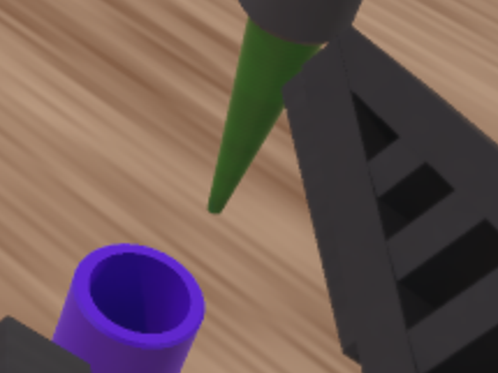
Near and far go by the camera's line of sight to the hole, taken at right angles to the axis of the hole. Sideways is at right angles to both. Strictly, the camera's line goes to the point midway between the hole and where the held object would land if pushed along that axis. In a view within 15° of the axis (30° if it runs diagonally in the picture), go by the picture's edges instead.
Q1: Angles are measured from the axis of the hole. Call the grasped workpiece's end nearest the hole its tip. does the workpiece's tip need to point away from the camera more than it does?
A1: yes
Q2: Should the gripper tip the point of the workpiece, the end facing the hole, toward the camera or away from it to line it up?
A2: Away from it
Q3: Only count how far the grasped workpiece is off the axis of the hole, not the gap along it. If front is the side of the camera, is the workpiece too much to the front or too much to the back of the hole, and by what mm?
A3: Too much to the back, 3.6 mm.
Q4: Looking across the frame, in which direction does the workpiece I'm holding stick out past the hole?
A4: To the right.
